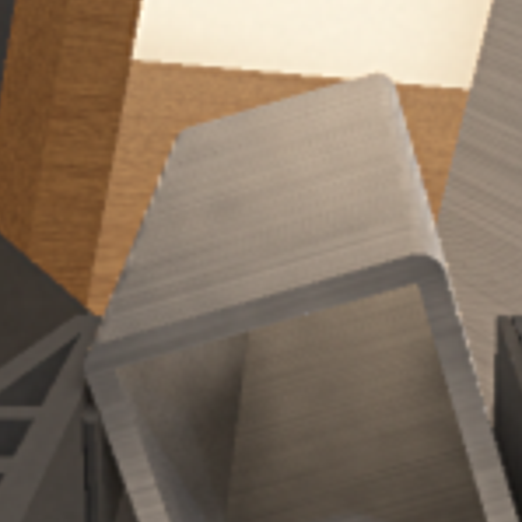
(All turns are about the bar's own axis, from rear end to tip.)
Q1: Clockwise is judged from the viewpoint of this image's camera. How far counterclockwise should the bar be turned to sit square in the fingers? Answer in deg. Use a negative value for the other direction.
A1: -17
